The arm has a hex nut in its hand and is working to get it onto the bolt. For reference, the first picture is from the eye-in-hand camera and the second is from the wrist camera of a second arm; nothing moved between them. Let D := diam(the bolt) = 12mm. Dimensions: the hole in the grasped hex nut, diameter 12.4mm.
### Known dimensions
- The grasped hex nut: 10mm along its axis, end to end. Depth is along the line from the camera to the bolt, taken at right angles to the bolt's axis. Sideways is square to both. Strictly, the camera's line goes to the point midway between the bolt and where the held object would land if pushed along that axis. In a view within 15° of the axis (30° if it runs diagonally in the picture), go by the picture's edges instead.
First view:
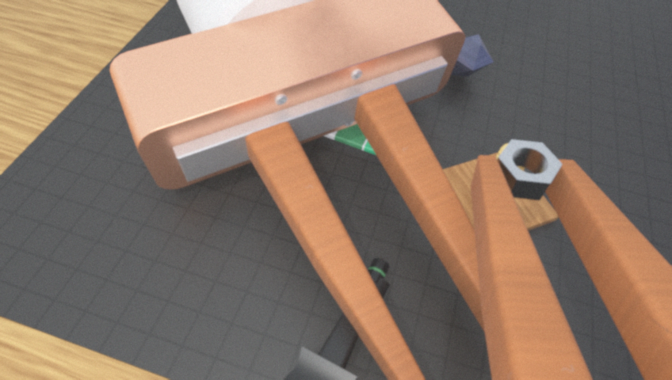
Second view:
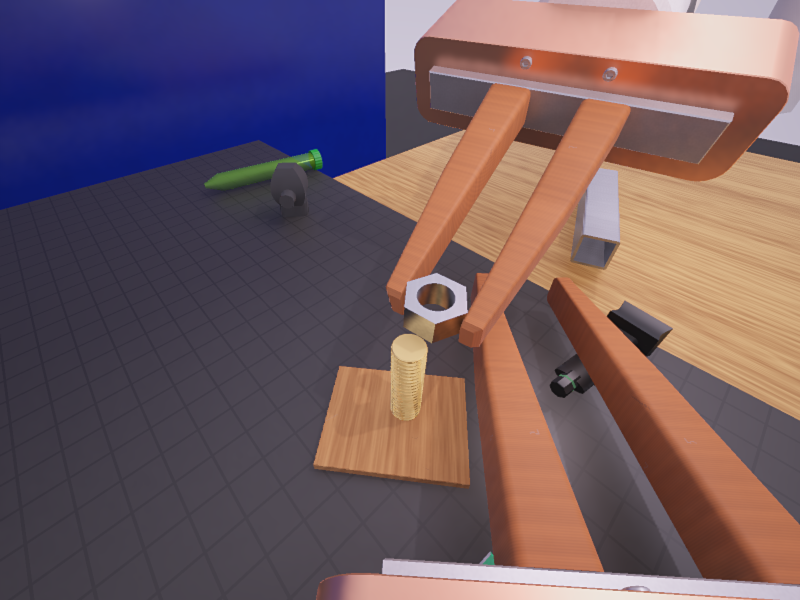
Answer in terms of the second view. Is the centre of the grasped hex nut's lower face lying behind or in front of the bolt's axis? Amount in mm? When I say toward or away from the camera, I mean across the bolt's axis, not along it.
12.2 mm behind
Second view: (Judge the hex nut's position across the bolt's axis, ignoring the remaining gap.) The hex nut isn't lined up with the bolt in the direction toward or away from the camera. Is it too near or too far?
Too far
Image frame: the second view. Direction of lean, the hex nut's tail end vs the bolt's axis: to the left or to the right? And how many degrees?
1 degree right
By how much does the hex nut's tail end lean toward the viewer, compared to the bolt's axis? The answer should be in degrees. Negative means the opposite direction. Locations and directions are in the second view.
3
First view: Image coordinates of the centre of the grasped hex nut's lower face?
(520, 178)
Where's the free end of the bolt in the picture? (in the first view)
(515, 153)
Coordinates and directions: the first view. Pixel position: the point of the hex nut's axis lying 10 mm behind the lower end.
(530, 160)
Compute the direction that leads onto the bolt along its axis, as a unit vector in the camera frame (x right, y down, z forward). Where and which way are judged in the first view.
[-0.06, 0.58, 0.82]
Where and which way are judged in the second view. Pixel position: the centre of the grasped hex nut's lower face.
(432, 317)
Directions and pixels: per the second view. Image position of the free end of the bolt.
(409, 346)
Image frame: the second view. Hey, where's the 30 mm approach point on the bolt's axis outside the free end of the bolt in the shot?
(413, 274)
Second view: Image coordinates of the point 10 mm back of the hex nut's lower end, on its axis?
(435, 297)
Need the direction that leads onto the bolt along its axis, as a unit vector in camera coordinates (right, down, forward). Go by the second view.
[0.01, 0.73, 0.69]
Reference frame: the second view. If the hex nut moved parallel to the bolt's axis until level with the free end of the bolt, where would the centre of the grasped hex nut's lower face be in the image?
(432, 321)
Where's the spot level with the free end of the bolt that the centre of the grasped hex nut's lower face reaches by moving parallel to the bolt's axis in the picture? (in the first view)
(518, 181)
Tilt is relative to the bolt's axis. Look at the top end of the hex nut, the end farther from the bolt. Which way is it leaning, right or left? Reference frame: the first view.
Left
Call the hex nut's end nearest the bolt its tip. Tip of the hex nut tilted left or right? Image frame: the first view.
Right
